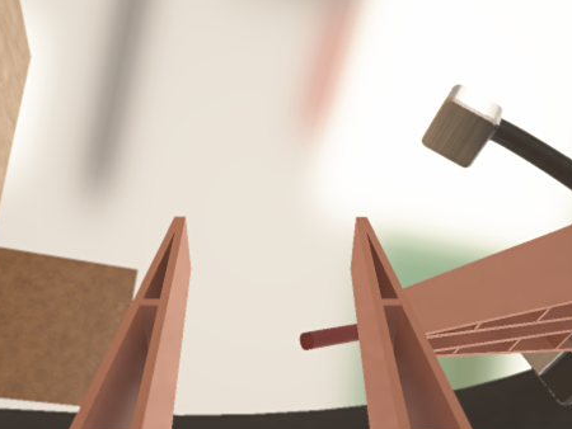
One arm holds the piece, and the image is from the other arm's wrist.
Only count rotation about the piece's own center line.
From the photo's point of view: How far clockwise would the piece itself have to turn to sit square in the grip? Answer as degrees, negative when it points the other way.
-30

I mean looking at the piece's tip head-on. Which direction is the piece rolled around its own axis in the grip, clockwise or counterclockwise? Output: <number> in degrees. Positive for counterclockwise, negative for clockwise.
-30

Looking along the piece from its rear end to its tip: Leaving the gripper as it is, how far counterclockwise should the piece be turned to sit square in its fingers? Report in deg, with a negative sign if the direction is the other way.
-30
